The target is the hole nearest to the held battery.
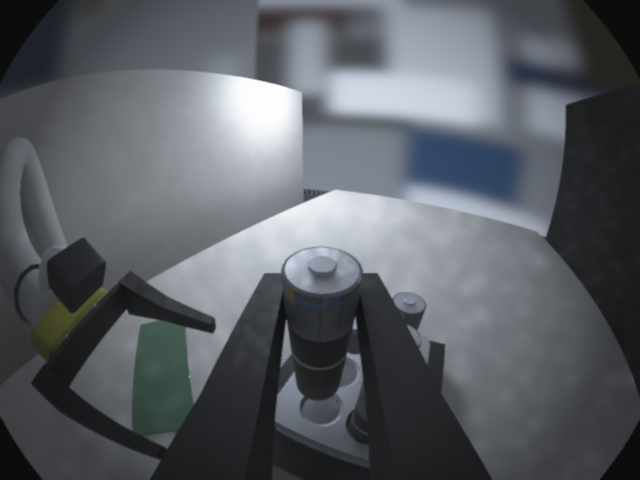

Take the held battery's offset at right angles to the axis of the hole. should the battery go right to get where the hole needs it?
yes

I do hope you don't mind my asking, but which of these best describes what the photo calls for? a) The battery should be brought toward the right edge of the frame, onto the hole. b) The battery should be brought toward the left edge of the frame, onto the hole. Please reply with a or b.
a

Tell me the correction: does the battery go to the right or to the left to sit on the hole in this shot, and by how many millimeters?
To the right, 1.7 millimeters

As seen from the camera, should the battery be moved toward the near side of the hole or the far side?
near

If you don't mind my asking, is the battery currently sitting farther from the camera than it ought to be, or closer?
farther

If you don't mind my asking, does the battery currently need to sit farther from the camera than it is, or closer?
closer

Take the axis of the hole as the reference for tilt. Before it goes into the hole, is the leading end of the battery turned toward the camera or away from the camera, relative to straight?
away

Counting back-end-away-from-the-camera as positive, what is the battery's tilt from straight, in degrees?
-6 degrees

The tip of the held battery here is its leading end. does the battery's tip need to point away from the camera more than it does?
no
